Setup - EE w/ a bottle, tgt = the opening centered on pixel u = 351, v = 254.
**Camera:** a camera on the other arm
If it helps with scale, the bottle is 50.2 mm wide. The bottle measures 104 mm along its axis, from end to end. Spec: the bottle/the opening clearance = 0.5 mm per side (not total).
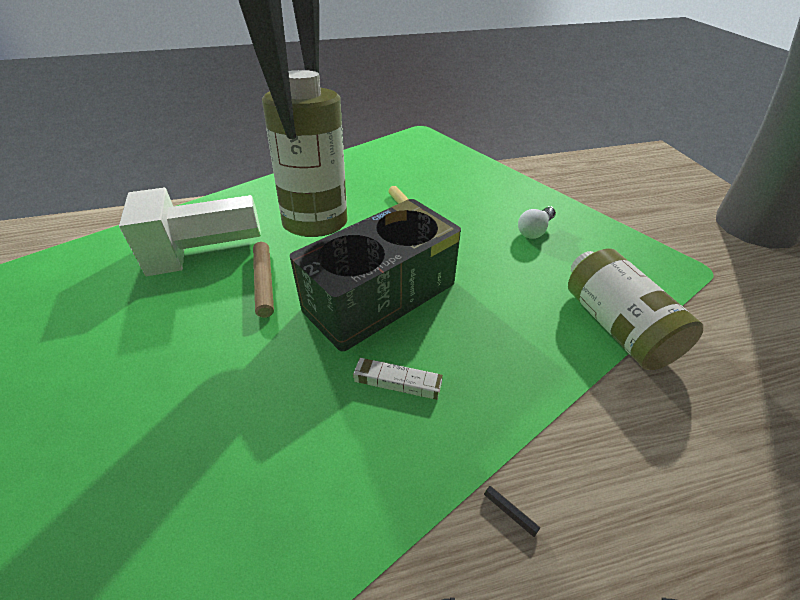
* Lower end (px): (315, 222)
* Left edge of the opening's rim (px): (318, 258)
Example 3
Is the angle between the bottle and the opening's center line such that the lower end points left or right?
Left
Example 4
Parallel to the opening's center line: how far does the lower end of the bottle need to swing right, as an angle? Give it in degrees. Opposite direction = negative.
2.1
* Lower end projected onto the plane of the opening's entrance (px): (317, 239)
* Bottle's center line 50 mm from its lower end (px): (308, 158)
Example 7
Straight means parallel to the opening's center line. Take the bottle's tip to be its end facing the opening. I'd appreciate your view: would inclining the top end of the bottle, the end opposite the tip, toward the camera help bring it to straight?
Yes
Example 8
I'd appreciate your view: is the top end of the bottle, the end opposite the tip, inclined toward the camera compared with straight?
No
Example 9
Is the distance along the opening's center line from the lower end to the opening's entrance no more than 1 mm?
No
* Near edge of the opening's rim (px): (355, 276)
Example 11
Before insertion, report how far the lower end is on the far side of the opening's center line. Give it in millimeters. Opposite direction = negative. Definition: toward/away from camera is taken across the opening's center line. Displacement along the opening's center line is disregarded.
24.4
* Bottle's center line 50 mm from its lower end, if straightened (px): (305, 162)
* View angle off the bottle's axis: 62.7 degrees
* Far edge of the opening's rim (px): (348, 235)
